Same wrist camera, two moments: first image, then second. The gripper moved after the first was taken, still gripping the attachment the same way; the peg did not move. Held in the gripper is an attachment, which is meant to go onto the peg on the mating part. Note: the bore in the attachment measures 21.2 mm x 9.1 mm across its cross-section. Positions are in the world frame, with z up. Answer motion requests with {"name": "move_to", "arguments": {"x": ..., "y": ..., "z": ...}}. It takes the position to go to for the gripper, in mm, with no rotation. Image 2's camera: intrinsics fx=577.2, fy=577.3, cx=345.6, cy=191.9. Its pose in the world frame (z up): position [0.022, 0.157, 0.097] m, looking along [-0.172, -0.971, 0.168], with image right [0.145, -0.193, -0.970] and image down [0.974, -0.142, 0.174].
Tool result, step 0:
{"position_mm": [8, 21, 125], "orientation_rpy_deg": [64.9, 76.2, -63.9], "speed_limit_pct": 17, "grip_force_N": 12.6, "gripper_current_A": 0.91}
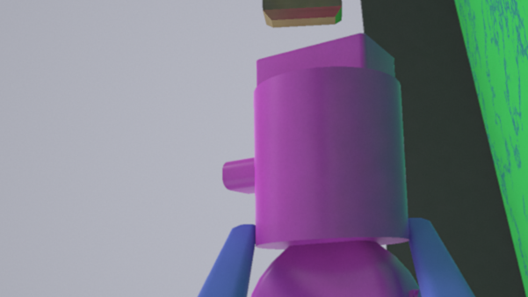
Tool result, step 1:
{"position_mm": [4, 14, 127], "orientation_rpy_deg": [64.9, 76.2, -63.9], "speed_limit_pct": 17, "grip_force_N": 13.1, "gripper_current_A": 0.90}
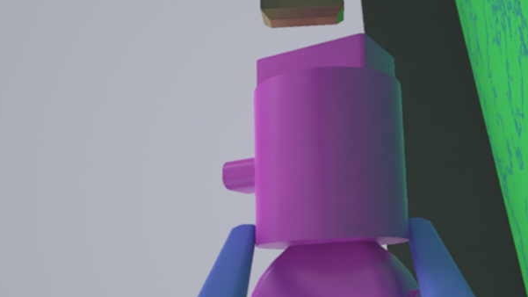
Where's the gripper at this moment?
[4, 14, 127]
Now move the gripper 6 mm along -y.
{"name": "move_to", "arguments": {"x": 4, "y": 8, "z": 127}}
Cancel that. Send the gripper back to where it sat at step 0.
{"name": "move_to", "arguments": {"x": 8, "y": 21, "z": 125}}
